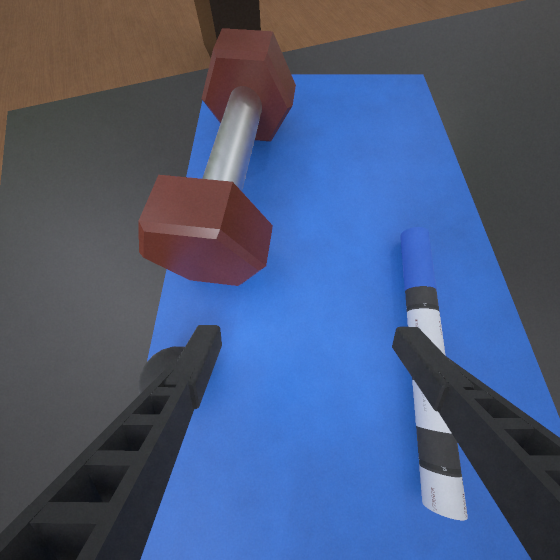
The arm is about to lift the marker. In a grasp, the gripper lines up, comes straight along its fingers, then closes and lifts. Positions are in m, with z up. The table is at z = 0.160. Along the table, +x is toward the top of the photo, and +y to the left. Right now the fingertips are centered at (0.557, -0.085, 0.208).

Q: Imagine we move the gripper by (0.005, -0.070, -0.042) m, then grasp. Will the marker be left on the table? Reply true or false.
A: false
